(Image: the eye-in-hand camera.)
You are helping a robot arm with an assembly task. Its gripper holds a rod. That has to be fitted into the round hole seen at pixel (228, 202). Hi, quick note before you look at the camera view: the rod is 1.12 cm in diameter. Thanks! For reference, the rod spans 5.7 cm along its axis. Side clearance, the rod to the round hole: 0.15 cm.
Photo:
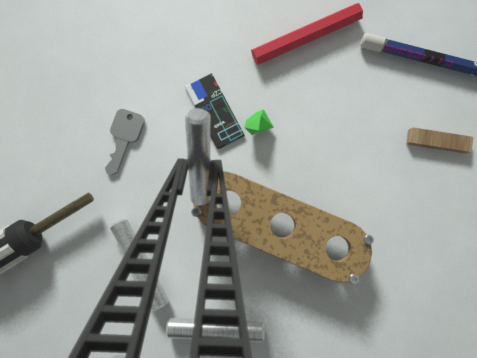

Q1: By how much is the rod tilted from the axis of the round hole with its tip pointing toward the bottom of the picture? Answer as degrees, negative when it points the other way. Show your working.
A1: Tip at (200, 198)
50 mm back along its center line: (197, 126)
If it were straight, that would be at (184, 192)
The difference has a component of 69.9 px toward the top of the picture
At about 2.31 px/mm, that's 69.9 / 2.31 = 30.3 mm
Its back end leans asin(30.3 / 50) = 37° that way, so its tip points toward the bottom of the picture
Answer: +37
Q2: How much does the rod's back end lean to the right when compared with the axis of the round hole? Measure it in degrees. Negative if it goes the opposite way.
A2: +4
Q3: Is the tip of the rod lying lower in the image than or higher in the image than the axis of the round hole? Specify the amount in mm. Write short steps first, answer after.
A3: Tip at (200, 198), round hole at (228, 202)
Gap along the axis ≈ 5.6 mm
Pushed straight in, it lands at (201, 199)
Its miss has a component of 3.1 px toward the top of the picture
Scale that way ≈ 1.76 px/mm
Offset = 3.1 / 1.76 = 1.8 mm
Answer: 1.8 mm higher
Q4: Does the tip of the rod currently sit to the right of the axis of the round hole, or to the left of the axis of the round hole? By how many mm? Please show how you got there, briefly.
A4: Tip at (200, 198), round hole at (228, 202)
Gap along the axis ≈ 5.6 mm
Pushed straight in, it lands at (201, 199)
Its miss has a component of 26.7 px to the left
Scale that way ≈ 1.76 px/mm
Offset = 26.7 / 1.76 = 15.2 mm
Answer: 15.2 mm left
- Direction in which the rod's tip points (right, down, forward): [-0.06, 0.69, 0.72]
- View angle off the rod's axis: 40°
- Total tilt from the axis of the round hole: 38°
